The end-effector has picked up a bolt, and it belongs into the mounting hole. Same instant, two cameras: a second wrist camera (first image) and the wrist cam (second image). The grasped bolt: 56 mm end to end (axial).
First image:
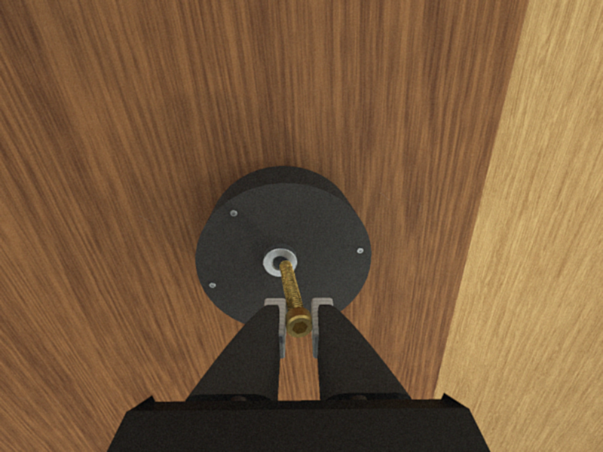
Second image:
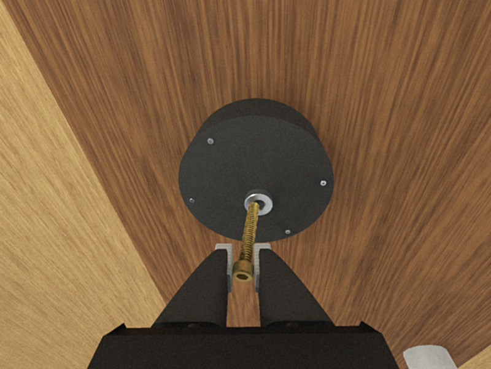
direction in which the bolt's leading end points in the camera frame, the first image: [-0.17, -0.36, 0.92]
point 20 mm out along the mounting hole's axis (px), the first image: (280, 283)
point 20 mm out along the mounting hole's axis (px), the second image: (258, 224)
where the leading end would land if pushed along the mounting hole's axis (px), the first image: (285, 264)
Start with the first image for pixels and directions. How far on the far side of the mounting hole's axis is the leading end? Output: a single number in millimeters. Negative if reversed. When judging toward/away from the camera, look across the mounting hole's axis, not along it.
1.0
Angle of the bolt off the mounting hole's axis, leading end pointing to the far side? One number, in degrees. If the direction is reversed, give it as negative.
5.0
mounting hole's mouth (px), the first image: (280, 263)
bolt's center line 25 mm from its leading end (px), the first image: (290, 288)
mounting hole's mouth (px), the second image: (258, 205)
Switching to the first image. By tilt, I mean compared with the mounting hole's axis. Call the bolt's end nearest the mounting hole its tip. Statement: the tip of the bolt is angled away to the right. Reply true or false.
false
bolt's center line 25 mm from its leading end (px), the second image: (249, 232)
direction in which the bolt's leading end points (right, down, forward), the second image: [0.15, -0.64, 0.75]
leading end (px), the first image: (285, 265)
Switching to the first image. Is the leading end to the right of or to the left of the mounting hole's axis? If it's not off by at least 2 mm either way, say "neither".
right
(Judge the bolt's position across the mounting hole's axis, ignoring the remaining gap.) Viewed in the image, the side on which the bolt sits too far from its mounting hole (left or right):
Right
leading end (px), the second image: (254, 205)
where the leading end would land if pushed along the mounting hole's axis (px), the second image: (254, 204)
